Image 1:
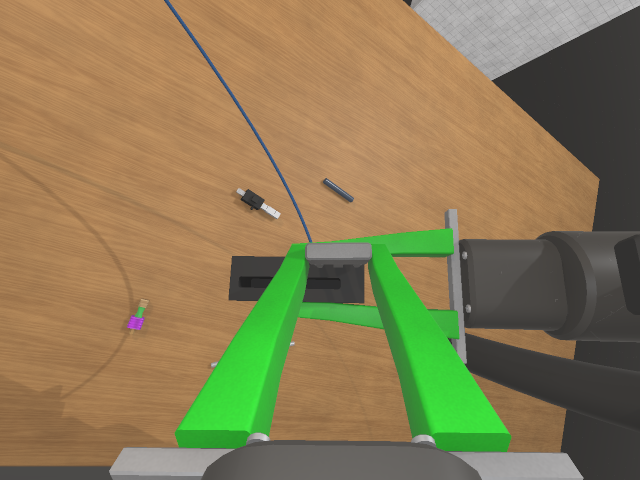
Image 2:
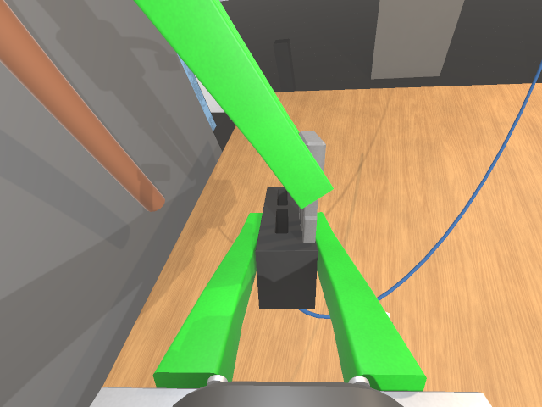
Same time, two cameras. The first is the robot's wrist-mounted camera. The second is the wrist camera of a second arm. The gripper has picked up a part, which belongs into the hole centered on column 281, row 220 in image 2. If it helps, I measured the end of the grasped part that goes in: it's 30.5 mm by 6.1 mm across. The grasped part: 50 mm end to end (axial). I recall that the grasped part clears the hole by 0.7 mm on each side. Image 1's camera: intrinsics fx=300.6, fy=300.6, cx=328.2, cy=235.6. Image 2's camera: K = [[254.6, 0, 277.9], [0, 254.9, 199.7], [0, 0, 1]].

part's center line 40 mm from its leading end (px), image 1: (338, 253)
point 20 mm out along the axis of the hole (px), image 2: (281, 188)
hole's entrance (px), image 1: (316, 283)
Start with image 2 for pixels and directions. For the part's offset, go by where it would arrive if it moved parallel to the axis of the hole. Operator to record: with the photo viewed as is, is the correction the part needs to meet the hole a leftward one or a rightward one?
Leftward
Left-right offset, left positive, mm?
-14 mm
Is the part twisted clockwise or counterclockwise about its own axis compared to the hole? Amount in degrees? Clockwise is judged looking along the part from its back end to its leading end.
counterclockwise, 1 degree
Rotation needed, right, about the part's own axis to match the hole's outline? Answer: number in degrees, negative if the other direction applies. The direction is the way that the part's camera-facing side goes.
-1
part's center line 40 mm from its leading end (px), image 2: (309, 156)
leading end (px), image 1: (338, 263)
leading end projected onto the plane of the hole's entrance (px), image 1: (338, 263)
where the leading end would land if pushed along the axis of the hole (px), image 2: (306, 232)
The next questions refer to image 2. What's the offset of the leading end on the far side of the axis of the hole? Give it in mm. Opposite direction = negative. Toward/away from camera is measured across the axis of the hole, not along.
-14
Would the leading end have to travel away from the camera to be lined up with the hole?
yes
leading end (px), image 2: (306, 228)
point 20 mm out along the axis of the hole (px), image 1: (314, 281)
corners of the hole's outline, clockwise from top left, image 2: (276, 208), (287, 208), (288, 233), (274, 233)
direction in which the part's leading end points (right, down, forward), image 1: [0.03, 0.22, 0.98]
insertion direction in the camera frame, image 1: [0.03, 0.20, 0.98]
